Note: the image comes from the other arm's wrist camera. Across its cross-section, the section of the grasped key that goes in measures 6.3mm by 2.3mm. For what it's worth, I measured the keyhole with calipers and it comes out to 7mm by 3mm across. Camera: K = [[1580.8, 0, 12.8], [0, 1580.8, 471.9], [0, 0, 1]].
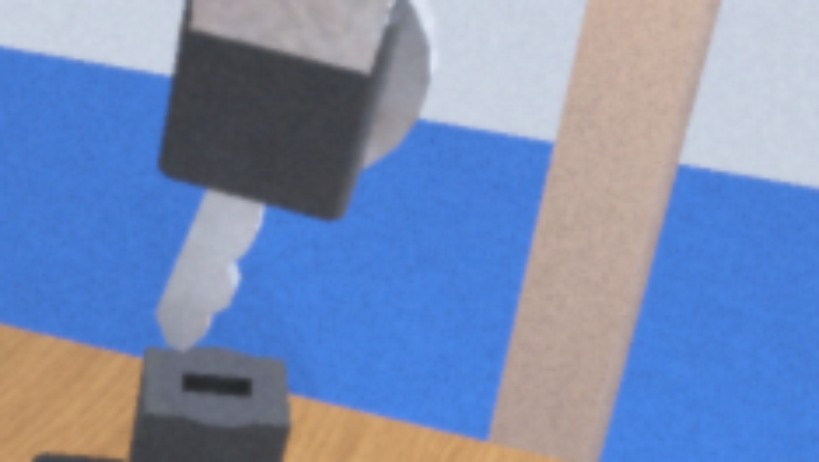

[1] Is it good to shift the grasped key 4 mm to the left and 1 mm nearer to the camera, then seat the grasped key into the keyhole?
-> Not yet. That move goes the wrong way. Tilt the grasped key's back end 11° to the left and 2° further from the camera, pivoting on its tip. Turn it 16° anticlockwise, as seen from its back end. Shift the grasped key 4 mm to the right and 1 mm nearer to the camera. Then push it straight in.
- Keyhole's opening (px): [216, 385]
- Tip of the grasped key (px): [178, 341]
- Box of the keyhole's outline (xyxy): [181, 372, 252, 398]
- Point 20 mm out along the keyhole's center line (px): [250, 216]
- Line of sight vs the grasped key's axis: 51°
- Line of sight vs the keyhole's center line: 51°
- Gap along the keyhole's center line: 4 mm
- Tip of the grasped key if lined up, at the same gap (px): [222, 353]
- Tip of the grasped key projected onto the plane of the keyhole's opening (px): [173, 372]
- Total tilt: 11°
